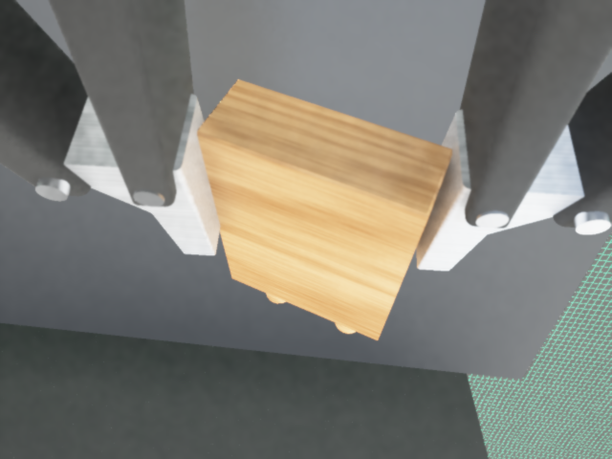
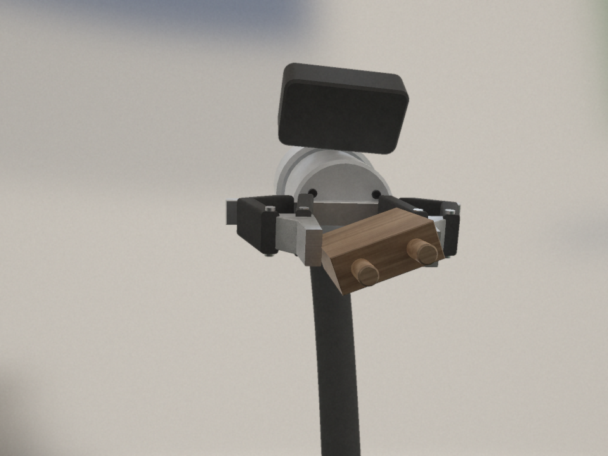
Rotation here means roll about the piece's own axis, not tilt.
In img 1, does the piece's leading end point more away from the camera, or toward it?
away
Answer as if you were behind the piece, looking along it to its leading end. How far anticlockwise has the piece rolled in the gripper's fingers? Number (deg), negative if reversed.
-21
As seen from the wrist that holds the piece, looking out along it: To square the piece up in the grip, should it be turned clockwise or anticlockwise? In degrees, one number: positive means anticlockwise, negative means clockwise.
21
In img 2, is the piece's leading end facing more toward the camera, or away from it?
toward
